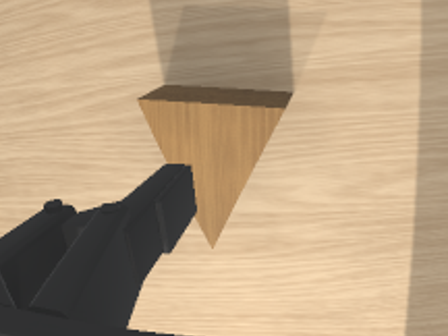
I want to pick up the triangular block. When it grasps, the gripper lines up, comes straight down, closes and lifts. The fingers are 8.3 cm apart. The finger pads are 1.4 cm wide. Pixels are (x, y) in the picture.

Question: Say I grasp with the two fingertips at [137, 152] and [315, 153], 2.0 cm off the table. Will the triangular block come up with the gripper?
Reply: Yes
